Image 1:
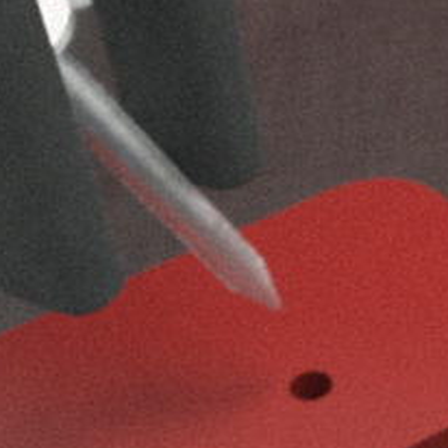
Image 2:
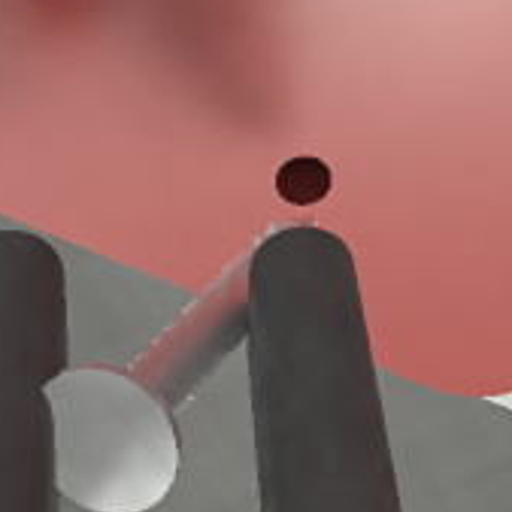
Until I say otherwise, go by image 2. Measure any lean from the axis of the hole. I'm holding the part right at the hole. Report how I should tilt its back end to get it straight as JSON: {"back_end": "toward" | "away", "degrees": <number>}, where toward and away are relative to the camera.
{"back_end": "away", "degrees": 14}

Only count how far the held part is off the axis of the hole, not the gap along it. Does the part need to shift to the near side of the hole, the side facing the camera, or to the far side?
far

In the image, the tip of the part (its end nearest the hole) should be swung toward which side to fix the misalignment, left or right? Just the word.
left
